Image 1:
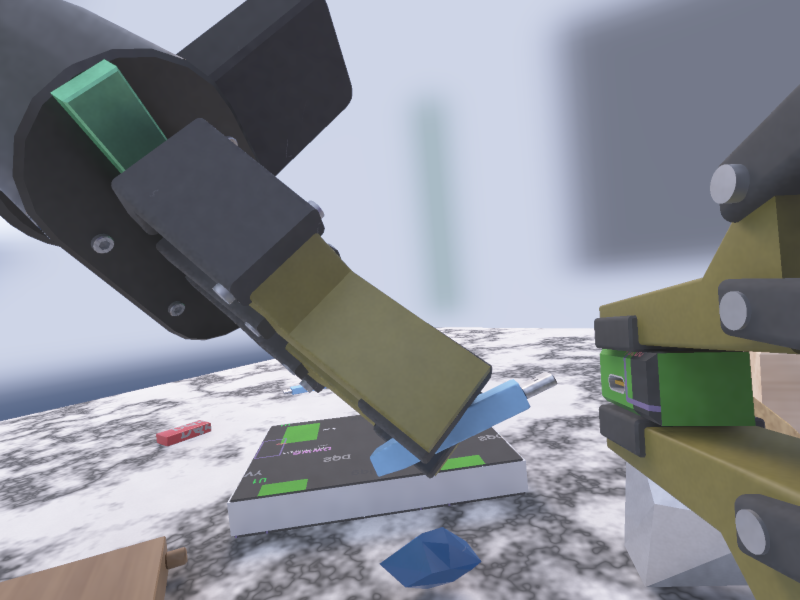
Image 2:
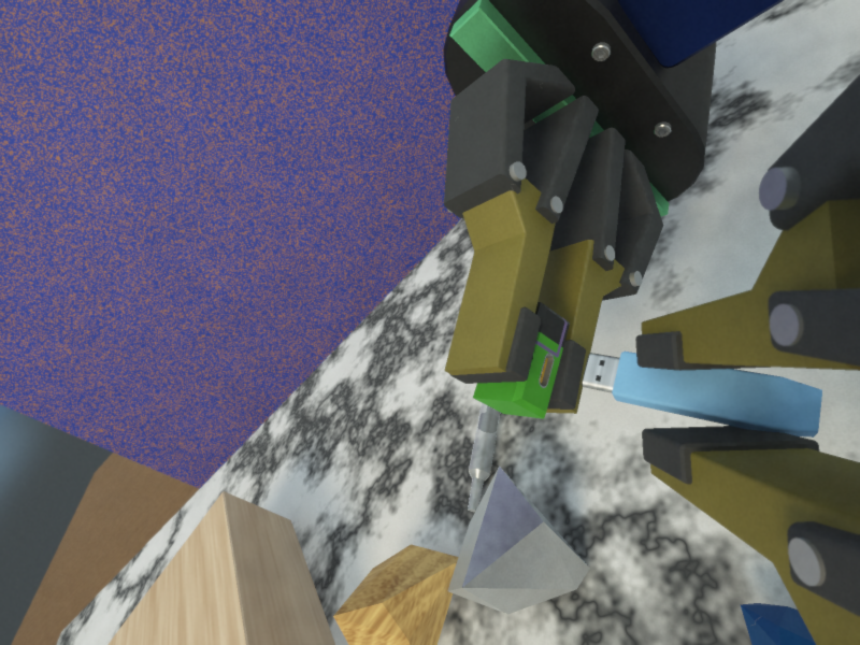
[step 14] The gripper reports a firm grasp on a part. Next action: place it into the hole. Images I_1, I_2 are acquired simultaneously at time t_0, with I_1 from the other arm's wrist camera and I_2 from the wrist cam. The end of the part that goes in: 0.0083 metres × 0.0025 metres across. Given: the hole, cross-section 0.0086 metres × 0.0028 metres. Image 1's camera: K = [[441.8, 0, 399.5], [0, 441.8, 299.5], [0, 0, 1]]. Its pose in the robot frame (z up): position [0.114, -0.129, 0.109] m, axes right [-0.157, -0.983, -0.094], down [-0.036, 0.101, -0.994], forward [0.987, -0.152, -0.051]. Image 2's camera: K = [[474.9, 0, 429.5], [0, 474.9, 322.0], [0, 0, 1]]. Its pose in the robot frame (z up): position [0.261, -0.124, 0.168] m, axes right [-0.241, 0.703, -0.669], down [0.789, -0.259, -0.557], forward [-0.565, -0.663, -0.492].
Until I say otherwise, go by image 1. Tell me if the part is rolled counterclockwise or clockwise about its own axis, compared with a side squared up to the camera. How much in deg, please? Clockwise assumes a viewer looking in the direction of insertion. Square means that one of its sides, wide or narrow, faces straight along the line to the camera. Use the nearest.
9° clockwise
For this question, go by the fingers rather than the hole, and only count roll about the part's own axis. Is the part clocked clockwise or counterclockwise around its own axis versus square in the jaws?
Clockwise
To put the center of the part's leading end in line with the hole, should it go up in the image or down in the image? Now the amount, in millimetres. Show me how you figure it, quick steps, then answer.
Tip at (552, 377), hole at (616, 383)
Gap along the axis ≈ 12.8 mm
Pushed straight in, it lands at (615, 376)
Its miss has a component of 6.7 px up in the image
Scale that way ≈ 4.94 px/mm
Offset = 6.7 / 4.94 = 1.4 mm
Final answer: 1.4 mm down
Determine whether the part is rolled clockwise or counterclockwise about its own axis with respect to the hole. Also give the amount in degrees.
1° counterclockwise
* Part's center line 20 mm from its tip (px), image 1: (466, 418)
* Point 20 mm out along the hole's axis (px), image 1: (517, 384)
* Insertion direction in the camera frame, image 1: [0.99, -0.03, -0.11]
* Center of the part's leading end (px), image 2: (586, 369)
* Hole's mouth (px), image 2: (546, 370)
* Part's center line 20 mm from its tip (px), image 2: (684, 388)
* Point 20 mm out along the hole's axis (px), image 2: (617, 371)
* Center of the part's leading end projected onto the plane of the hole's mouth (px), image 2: (542, 368)
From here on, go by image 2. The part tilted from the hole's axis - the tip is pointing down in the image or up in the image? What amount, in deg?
10° up
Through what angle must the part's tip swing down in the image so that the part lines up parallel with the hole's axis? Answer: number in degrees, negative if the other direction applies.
+10
